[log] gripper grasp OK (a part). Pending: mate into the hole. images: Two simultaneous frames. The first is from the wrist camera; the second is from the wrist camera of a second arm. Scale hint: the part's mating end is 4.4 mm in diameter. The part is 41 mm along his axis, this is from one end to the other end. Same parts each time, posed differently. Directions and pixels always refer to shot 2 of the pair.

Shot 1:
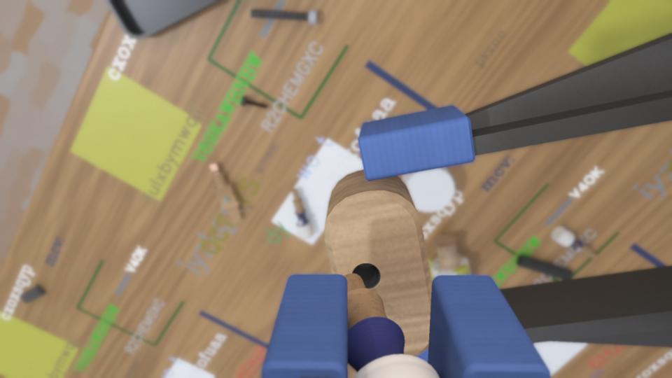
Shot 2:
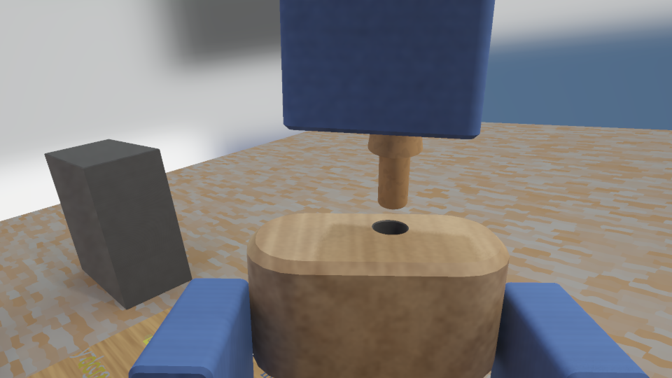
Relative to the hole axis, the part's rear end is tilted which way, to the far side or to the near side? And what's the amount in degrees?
Near side, 10 deg
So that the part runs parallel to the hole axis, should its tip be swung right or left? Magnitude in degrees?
0 deg
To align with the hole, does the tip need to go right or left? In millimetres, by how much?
Left, 0.1 mm

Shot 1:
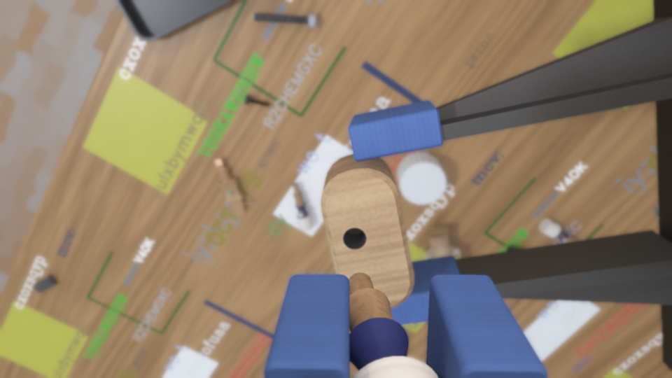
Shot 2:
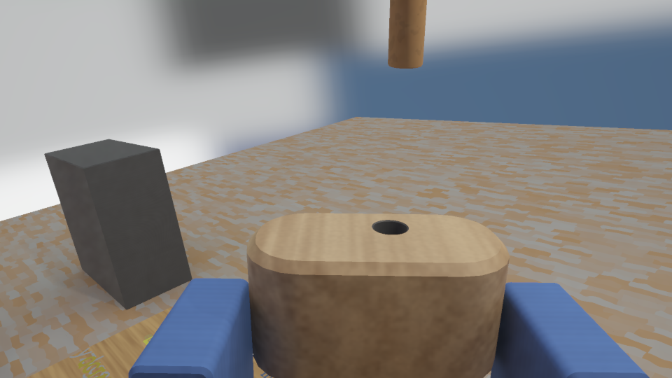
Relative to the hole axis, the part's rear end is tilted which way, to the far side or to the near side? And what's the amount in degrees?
Near side, 7 deg
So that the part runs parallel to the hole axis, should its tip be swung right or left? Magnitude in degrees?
0 deg
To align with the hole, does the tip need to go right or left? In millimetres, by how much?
Left, 0.8 mm

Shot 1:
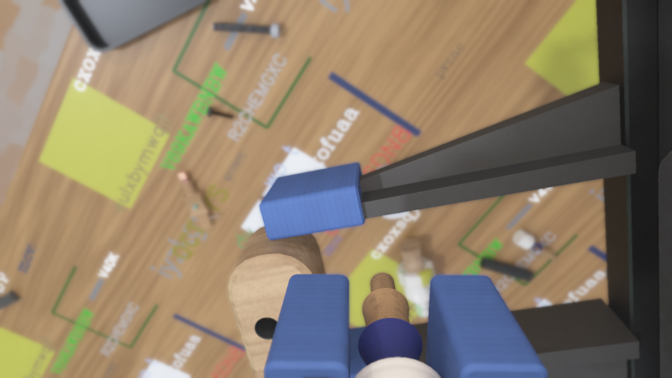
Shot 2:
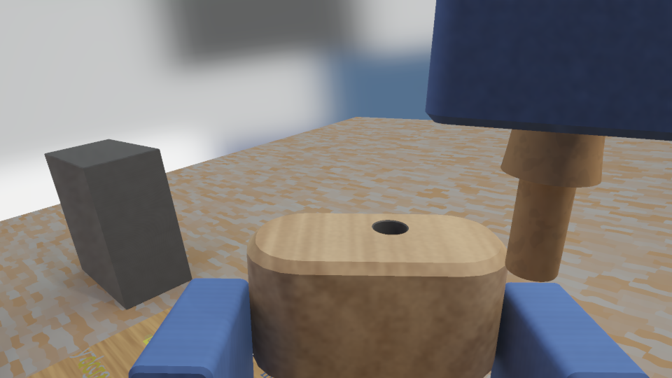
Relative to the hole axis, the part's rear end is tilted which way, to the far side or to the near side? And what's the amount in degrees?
Far side, 1 deg
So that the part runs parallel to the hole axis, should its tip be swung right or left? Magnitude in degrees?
Right, 1 deg
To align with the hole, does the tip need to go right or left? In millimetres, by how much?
Left, 15.5 mm

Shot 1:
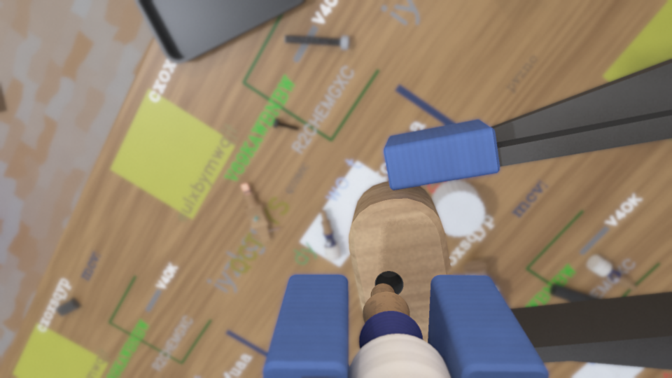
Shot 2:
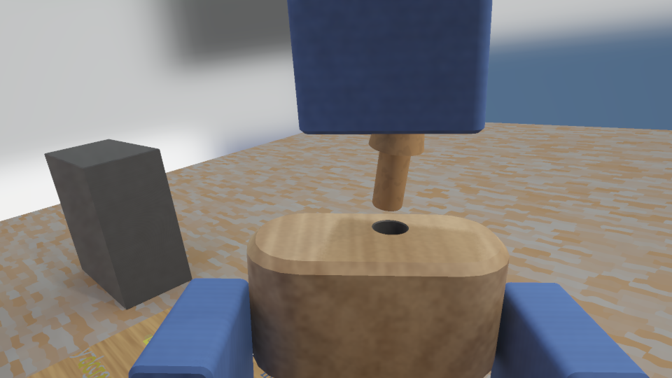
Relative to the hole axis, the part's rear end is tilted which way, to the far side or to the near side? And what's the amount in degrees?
Near side, 4 deg
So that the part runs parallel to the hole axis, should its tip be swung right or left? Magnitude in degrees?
Right, 6 deg
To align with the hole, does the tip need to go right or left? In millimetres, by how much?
Right, 0.6 mm
